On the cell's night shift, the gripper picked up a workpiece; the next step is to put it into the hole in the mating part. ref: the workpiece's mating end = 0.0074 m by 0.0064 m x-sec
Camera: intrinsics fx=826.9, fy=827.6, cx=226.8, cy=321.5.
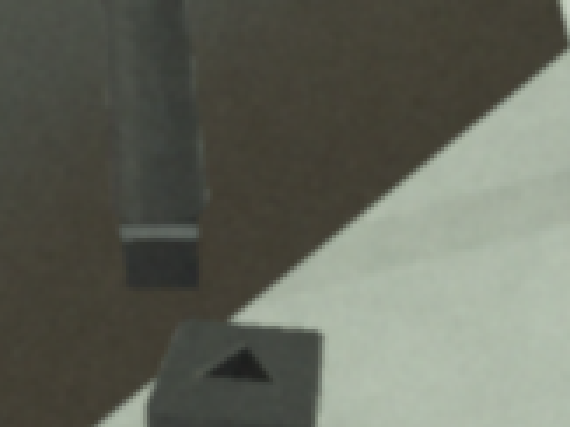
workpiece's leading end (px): (165,278)
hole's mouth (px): (240,365)
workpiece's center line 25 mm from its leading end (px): (147,33)
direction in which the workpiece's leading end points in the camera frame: [0.02, 0.83, 0.56]
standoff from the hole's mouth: 10.4 mm
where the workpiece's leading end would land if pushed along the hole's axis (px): (169,362)
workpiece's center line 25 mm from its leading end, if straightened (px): (152,28)

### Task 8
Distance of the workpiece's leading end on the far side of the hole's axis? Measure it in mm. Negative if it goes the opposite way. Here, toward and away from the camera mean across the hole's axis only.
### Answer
1.0

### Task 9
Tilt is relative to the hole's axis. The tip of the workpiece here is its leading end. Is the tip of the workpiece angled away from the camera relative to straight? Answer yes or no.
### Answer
yes

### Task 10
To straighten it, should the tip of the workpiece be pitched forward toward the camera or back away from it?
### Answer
The tip should be pitched forward toward the camera.

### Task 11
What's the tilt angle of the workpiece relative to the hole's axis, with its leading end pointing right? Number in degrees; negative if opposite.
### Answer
1

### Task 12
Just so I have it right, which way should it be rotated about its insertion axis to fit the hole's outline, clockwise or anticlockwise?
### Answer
Clockwise
